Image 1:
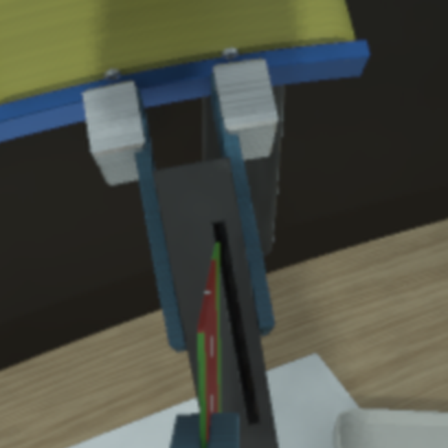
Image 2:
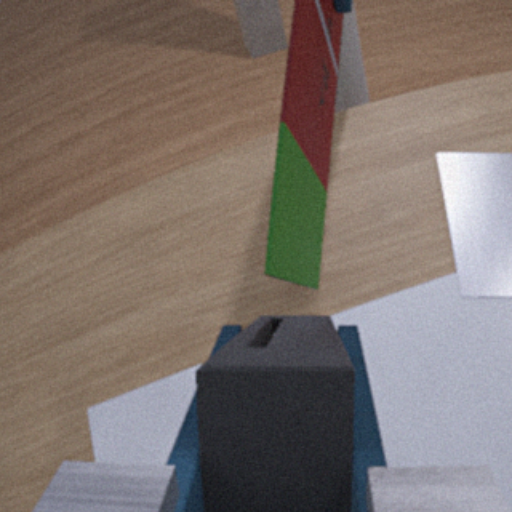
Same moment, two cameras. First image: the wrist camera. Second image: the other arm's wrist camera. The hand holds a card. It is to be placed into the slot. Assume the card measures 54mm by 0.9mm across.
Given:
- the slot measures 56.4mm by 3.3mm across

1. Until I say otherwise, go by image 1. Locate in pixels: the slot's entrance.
(236, 325)
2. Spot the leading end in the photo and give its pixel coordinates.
(218, 347)
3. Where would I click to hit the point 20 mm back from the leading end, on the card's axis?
(216, 371)
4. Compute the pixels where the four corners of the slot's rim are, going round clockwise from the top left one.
(212, 223), (224, 221), (260, 423), (248, 425)
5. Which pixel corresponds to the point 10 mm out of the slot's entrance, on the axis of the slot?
(239, 332)
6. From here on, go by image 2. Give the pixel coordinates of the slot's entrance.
(268, 329)
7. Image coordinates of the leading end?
(297, 284)
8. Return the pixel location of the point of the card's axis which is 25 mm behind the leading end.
(308, 171)
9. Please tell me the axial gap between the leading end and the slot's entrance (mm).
9.3
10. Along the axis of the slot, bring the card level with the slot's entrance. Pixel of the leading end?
(297, 327)
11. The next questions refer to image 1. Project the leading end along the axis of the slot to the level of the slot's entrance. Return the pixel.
(216, 340)
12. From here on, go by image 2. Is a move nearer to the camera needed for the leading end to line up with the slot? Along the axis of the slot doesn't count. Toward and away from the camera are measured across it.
Yes
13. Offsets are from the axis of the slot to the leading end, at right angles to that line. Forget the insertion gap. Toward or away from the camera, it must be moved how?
Toward the camera
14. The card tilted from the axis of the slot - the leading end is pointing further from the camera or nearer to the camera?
Nearer
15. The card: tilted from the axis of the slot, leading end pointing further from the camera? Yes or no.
No
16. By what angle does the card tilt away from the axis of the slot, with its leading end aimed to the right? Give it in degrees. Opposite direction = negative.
-5
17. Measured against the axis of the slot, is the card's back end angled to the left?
No
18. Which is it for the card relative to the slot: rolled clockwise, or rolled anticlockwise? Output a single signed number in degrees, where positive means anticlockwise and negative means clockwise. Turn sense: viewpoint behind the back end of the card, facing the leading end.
-9
